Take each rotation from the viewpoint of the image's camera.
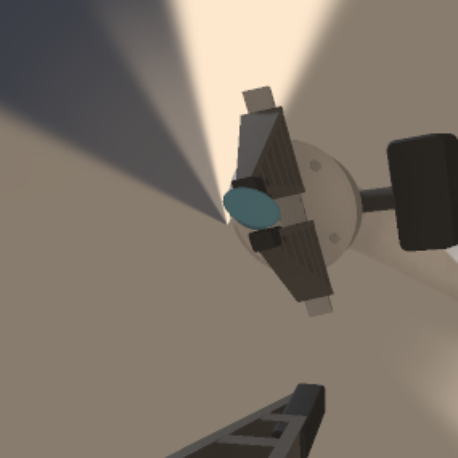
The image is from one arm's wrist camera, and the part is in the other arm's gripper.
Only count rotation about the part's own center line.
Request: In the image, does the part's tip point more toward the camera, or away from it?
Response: toward
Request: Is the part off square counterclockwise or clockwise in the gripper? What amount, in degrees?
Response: 29 degrees clockwise
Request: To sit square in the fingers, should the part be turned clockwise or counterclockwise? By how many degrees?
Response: 29 degrees counterclockwise
